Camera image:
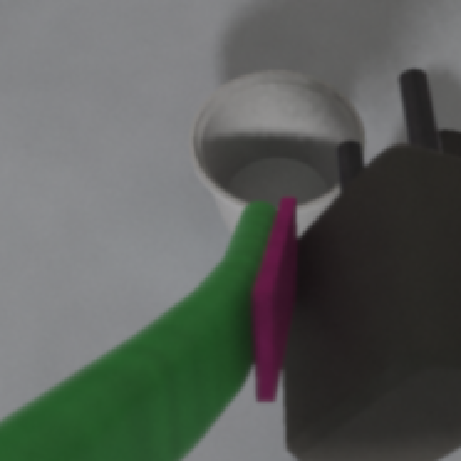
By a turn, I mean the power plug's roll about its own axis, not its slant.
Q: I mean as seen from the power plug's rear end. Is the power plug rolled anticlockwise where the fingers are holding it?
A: no

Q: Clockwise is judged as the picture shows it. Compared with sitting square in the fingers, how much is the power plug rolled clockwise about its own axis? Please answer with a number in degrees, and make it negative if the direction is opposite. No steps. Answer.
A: 31

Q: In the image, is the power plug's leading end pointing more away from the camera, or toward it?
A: away

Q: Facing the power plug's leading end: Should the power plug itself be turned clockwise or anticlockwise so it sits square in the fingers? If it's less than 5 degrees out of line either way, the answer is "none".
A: clockwise

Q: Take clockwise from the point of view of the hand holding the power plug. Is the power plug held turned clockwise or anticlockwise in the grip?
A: clockwise
